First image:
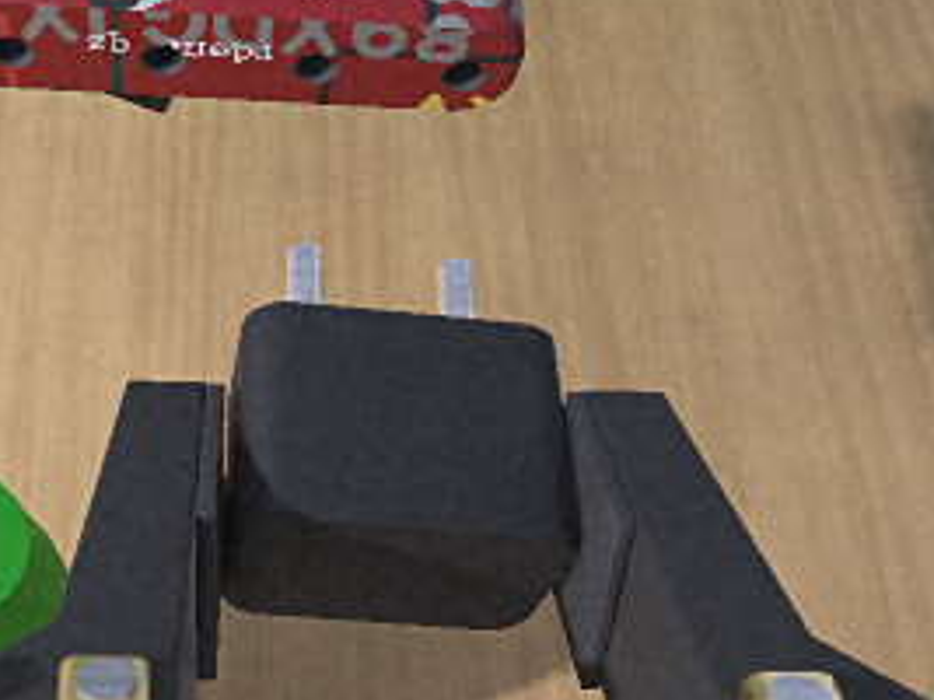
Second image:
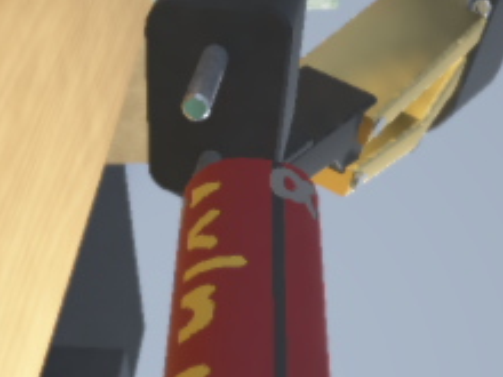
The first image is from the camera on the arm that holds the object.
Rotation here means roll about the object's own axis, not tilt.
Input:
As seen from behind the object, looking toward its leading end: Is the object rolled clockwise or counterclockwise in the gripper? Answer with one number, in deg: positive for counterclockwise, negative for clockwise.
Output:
-7
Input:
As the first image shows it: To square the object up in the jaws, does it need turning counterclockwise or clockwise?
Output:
counterclockwise
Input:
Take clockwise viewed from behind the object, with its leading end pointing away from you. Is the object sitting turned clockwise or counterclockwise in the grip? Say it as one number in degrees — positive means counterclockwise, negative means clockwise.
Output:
-7
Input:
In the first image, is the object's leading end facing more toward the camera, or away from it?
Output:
away
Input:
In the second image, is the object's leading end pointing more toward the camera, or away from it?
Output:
toward
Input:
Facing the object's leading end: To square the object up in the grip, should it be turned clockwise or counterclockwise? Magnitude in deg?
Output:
clockwise, 7°
